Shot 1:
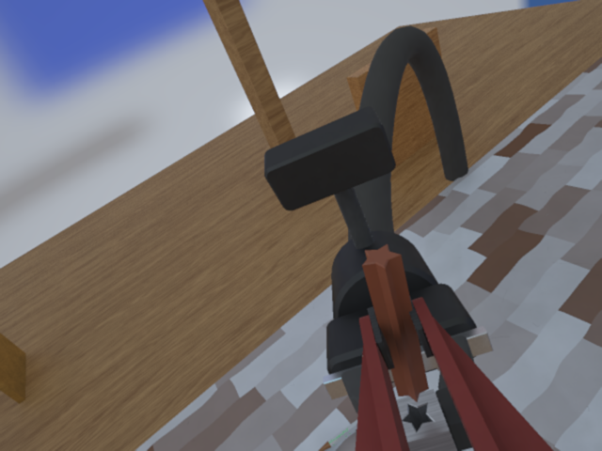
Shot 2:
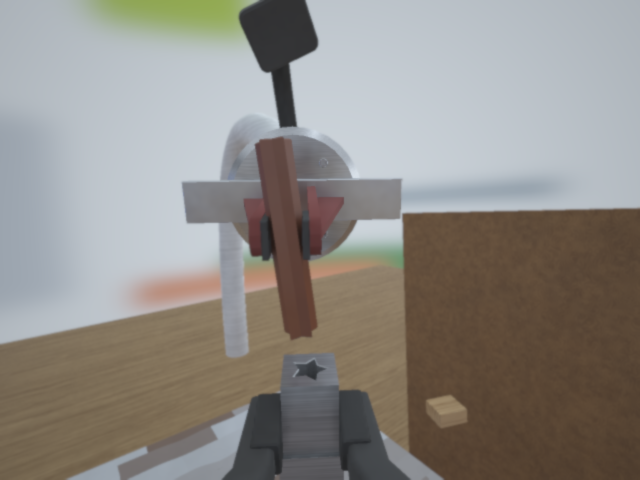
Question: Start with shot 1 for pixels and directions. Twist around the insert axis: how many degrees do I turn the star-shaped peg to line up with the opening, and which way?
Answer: 20°, clockwise
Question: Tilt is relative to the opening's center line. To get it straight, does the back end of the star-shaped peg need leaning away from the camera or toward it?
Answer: Away from the camera
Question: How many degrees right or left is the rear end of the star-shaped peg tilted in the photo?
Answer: 6° right.
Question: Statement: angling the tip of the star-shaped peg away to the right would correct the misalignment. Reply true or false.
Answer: true
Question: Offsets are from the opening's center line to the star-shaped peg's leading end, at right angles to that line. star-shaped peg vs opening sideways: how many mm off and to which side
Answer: 2.4 mm, right
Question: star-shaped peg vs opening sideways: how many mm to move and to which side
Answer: 2.4 mm, left
